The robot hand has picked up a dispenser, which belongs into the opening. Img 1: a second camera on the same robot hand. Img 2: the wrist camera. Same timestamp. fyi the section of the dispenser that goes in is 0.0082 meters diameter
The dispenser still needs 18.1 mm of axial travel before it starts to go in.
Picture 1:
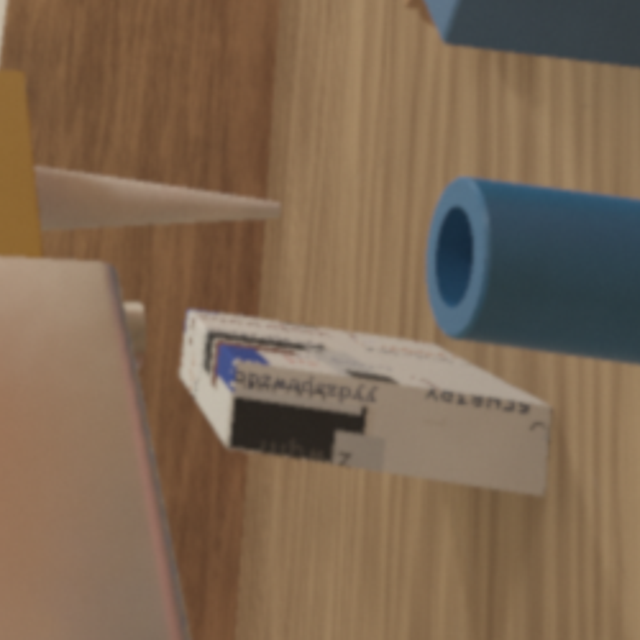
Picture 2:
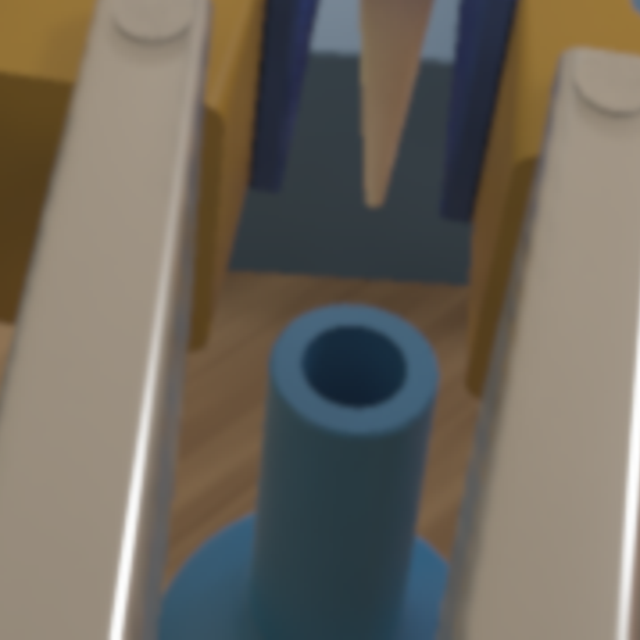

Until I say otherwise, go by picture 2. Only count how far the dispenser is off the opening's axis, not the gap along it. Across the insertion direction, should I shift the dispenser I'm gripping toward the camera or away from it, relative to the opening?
I should shift it toward the camera.

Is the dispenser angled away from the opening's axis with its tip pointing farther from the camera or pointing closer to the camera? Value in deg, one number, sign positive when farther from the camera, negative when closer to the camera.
6

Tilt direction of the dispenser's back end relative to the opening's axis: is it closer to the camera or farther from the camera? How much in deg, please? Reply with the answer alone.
closer, 6 degrees
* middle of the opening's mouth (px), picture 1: [453, 256]
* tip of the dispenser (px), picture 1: [278, 210]
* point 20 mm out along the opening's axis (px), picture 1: [263, 230]
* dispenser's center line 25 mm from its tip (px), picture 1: [51, 199]
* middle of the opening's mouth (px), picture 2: [354, 365]
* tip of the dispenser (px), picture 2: [374, 200]
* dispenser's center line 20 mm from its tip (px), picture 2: [391, 43]
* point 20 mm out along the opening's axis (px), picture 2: [373, 208]
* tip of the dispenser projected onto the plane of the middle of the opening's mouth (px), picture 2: [357, 339]
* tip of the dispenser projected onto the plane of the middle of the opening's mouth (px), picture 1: [446, 232]

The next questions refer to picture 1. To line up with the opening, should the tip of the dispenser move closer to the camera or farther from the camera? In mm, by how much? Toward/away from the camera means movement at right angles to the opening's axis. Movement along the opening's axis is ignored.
closer, 2.4 mm

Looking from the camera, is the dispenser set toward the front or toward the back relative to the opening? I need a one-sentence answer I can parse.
It is set toward the back.
